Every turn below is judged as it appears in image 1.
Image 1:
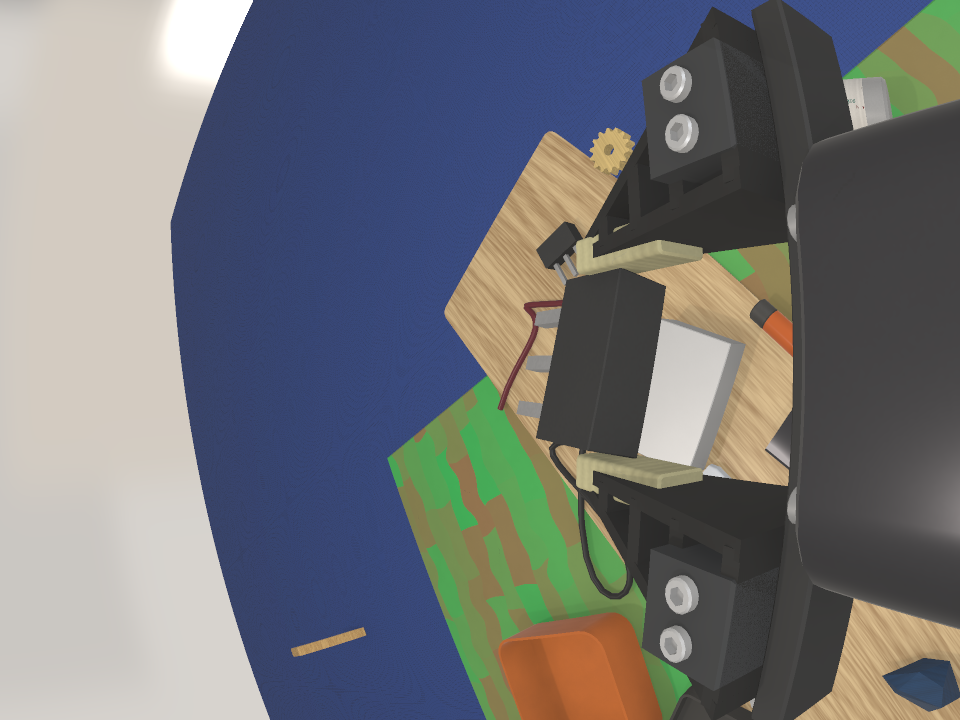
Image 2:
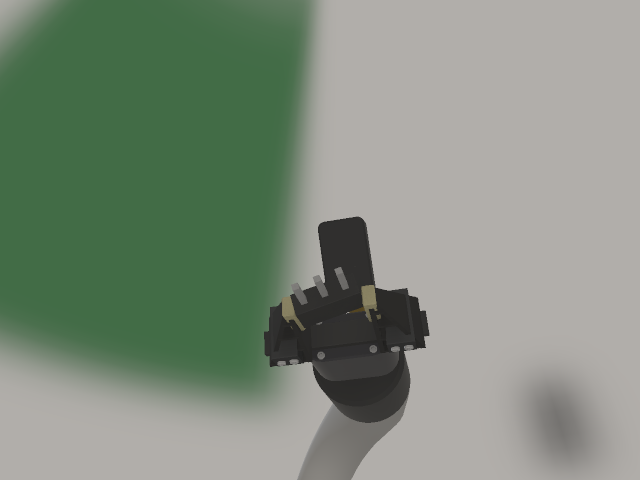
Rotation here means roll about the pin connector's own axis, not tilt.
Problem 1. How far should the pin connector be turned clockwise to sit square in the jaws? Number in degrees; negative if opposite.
-13
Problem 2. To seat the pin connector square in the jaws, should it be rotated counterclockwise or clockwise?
Counterclockwise
